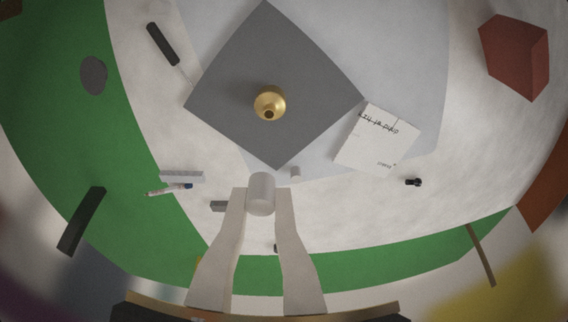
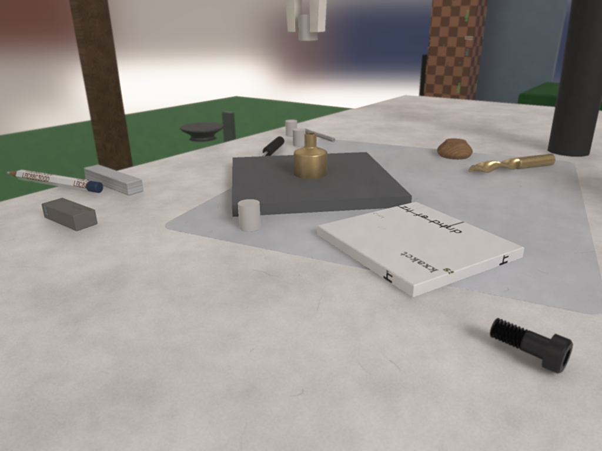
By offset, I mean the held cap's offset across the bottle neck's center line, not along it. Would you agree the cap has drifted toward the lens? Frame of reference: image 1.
No
